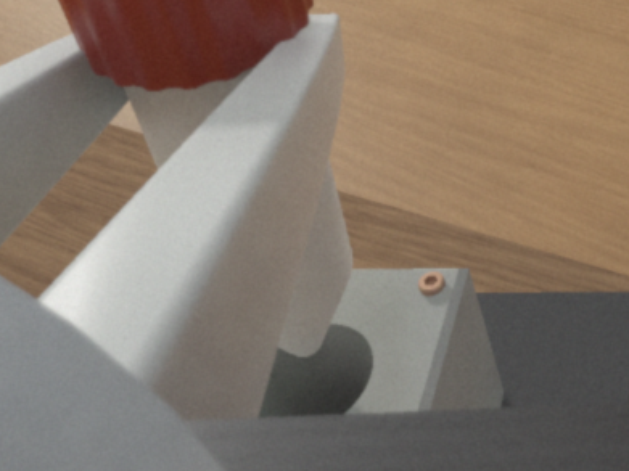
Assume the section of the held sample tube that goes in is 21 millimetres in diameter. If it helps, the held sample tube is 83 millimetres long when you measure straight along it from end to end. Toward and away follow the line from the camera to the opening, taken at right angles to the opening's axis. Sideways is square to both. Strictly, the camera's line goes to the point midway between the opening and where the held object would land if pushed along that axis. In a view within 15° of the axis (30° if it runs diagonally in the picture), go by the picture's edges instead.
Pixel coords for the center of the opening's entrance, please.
(308, 377)

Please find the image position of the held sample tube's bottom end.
(306, 342)

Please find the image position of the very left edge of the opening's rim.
(243, 414)

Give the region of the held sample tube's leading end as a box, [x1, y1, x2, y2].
[290, 329, 322, 357]

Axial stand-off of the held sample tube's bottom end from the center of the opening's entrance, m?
0.0056 m

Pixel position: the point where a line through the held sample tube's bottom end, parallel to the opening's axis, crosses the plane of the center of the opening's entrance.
(315, 364)

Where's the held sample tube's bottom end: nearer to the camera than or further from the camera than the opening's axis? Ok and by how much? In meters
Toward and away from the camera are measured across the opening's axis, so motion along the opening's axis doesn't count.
Further, 0.0018 m

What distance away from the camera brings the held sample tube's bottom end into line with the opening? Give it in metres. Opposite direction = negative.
-0.0018

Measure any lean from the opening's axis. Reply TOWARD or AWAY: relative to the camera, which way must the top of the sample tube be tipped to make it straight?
AWAY
